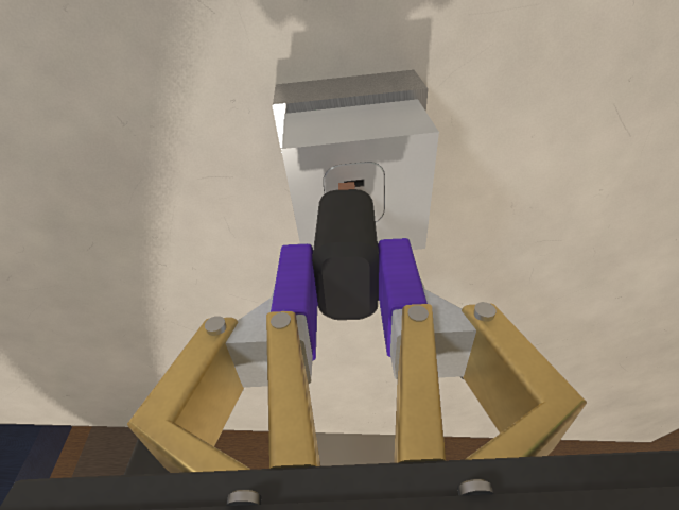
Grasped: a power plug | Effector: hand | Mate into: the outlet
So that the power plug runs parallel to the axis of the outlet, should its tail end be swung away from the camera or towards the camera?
Away
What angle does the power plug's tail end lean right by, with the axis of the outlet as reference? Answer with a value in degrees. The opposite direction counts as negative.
-5.0
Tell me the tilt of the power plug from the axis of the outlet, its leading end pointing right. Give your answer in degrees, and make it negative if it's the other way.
+5.0
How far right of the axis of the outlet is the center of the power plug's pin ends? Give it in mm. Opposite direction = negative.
-3.2
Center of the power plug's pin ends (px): [347, 197]
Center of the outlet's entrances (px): [355, 196]
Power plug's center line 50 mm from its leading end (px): [346, 281]
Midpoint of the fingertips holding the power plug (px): [346, 267]
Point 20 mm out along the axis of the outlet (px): [361, 226]
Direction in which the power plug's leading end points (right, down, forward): [0.02, -0.63, 0.78]
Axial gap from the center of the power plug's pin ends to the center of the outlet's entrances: 1.9 mm
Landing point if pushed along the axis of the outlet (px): [346, 195]
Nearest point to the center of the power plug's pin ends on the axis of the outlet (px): [355, 199]
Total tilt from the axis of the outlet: 7.1°
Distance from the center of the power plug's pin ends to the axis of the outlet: 3.6 mm
